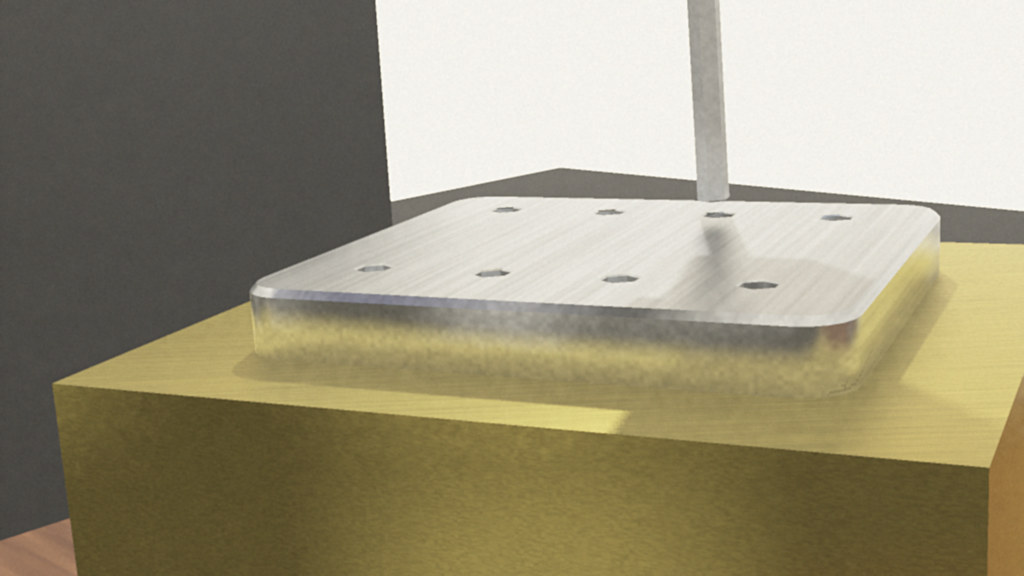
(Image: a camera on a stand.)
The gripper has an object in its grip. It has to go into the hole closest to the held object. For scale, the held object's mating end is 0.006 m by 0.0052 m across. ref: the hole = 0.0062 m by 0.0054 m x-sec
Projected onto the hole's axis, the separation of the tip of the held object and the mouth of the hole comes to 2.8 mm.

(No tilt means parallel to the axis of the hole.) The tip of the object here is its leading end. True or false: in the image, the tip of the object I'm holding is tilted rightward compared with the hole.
True

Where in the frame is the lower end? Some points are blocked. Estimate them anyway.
(713, 199)

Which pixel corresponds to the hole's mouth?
(718, 214)

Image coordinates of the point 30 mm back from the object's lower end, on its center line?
(705, 36)

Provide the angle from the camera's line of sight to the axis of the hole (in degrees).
79.5°

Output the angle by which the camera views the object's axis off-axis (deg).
78.8°

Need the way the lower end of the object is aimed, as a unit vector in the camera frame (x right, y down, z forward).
[0.08, 0.97, 0.24]

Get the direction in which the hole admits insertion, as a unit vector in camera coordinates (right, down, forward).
[0.06, 0.97, 0.22]

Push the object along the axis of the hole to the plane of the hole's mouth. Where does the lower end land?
(714, 214)
